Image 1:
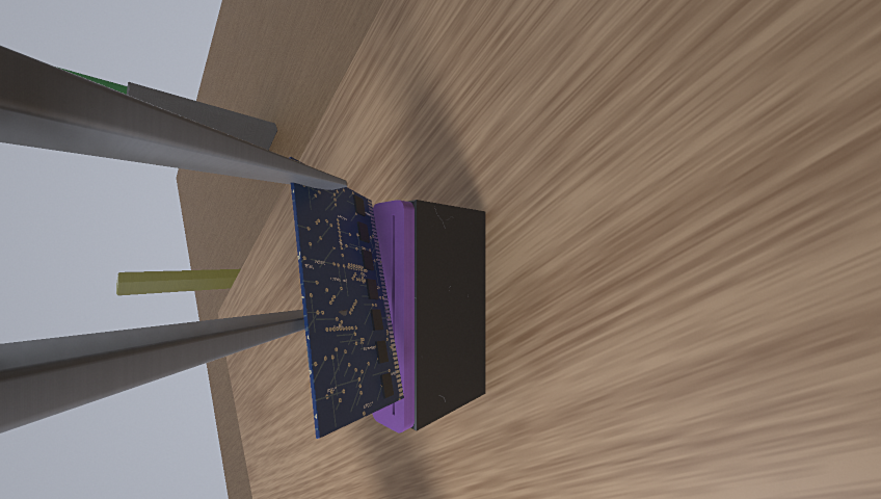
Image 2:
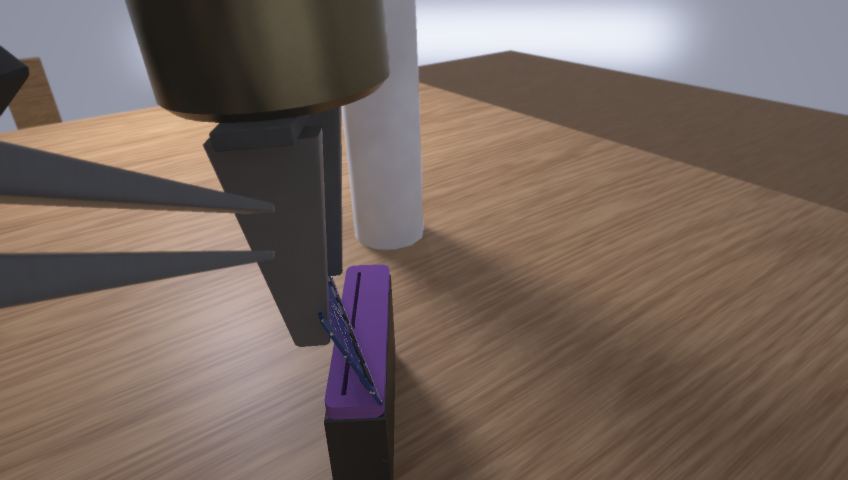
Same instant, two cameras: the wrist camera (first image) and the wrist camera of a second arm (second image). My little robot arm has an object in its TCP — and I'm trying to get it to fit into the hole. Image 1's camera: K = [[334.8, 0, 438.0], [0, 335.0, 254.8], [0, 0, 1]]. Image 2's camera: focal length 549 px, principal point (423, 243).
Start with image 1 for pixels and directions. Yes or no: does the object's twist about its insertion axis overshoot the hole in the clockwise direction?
No

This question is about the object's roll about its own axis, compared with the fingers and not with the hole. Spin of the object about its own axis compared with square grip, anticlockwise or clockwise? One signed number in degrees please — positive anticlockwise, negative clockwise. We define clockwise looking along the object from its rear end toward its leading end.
16

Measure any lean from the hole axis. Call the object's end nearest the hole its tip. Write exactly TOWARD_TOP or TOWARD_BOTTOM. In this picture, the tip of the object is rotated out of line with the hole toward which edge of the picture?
TOWARD_BOTTOM

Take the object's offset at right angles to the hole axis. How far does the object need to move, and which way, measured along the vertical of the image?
11.4 mm toward the bottom

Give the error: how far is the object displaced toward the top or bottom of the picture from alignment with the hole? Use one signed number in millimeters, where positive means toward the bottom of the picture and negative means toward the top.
-11.4 mm

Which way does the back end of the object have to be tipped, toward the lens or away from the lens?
Away from the lens

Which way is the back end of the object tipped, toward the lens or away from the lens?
Toward the lens
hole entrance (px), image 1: (393, 314)
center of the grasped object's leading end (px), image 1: (385, 292)
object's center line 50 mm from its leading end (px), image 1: (312, 283)
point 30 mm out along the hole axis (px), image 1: (340, 323)
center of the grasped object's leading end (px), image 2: (352, 332)
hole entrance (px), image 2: (352, 324)
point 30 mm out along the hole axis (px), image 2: (347, 275)
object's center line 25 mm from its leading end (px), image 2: (330, 298)
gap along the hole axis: 3.9 mm
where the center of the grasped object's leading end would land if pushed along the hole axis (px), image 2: (353, 338)
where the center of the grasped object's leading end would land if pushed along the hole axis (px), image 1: (391, 291)
